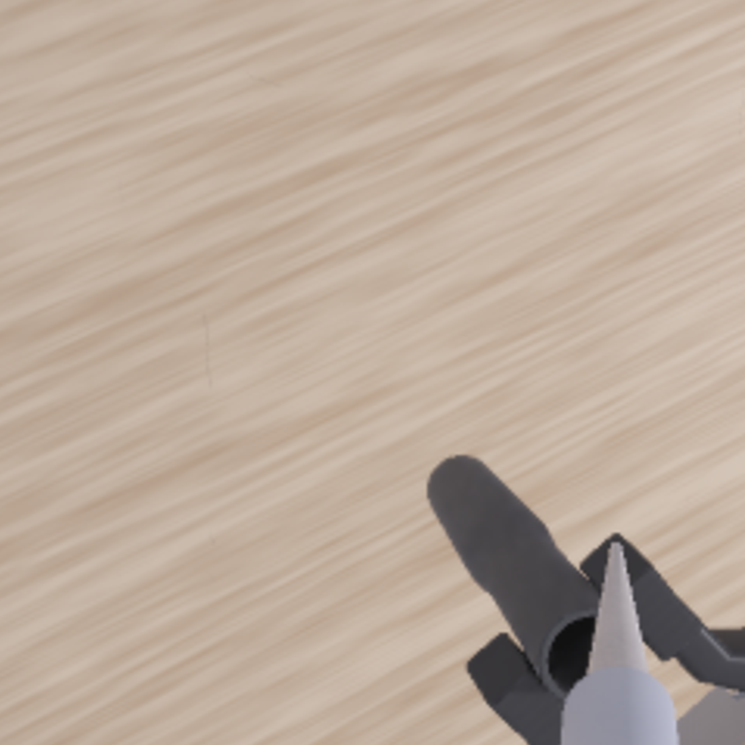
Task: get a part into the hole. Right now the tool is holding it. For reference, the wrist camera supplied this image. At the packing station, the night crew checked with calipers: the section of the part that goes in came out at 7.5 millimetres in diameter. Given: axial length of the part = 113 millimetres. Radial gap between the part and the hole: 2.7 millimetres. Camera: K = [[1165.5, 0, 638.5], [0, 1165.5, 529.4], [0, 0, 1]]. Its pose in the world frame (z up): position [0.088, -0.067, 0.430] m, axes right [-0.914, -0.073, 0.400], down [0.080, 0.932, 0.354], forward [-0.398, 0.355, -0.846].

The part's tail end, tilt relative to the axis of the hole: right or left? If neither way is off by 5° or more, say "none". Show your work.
Tip at (616, 547)
50 mm back along its center line: (618, 713)
If it were straight, that would be at (743, 655)
The difference has a component of 119.1 px left
At about 9.69 px/mm, that's 119.1 / 9.69 = 12.3 mm
Its tail end leans asin(12.3 / 50) = 14° that way, so its tip points right
Answer: Left
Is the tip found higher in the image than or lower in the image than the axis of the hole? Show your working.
Tip at (616, 547), hole at (590, 658)
Gap along the axis ≈ 7.6 mm
Pushed straight in, it lands at (602, 536)
Its miss has a component of 121.0 px toward the top of the picture
Scale that way ≈ 6.58 px/mm
Offset = 121.0 / 6.58 = 18.4 mm
Answer: Higher
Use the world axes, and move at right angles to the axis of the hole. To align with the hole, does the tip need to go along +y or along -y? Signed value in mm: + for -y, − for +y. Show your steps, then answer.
Move right ≈ -2.0 mm, along [-0.99, -0.03, 0.14]
Move toward the bottom of the picture ≈ 18.4 mm, along [0.00, 0.99, 0.17]
y: -2.0 × -0.03 + 18.4 × 0.99 = 18.3 mm
Answer: -18.3
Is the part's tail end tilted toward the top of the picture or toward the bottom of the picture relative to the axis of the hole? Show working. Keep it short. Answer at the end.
Tip at (616, 547)
50 mm back along its center line: (618, 713)
If it were straight, that would be at (743, 655)
The difference has a component of 52.7 px toward the bottom of the picture
At about 9.62 px/mm, that's 52.7 / 9.62 = 5.5 mm
Its tail end leans asin(5.5 / 50) = 6° that way, so its tip points toward the top of the picture
Answer: Down
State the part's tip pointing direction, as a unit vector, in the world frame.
[-0.38, 0.05, -0.92]
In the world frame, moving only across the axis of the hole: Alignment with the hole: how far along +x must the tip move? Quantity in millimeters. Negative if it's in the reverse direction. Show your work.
Move right ≈ -2.0 mm, along [-0.99, -0.03, 0.14]
Move toward the bottom of the picture ≈ 18.4 mm, along [0.00, 0.99, 0.17]
x: -2.0 × -0.99 + 18.4 × 0.0 = 2.0 mm
Answer: +2.0
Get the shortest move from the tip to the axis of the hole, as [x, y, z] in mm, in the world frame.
[1.9, 18.2, 2.9]
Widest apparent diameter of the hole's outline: 87 px
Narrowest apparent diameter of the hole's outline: 80 px
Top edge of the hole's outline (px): (589, 616)
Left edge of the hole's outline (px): (547, 661)
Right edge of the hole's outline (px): (632, 654)
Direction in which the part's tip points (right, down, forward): [-0.02, -0.31, 0.95]
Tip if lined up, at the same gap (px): (602, 674)
